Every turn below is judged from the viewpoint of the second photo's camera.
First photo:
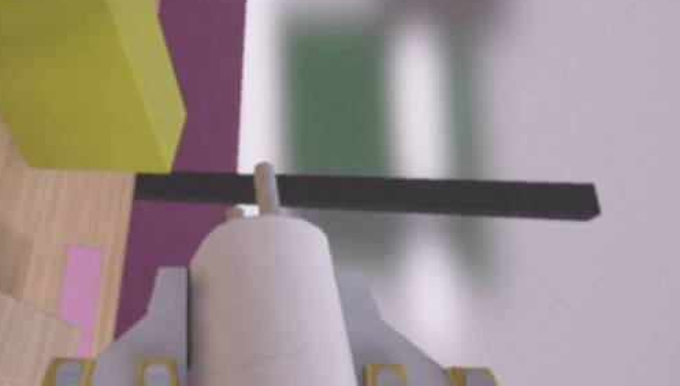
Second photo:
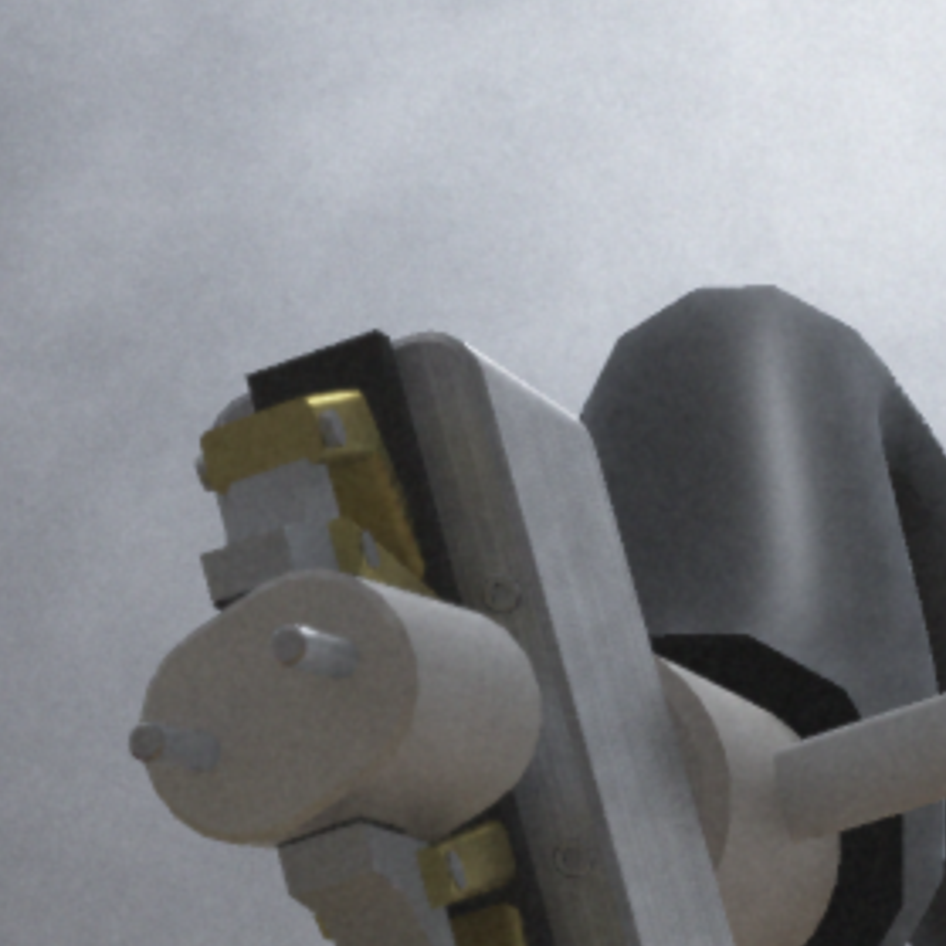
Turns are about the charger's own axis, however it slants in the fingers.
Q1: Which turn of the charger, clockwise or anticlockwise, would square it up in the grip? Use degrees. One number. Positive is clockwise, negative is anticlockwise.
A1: 14.5

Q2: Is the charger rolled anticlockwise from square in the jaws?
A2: Yes
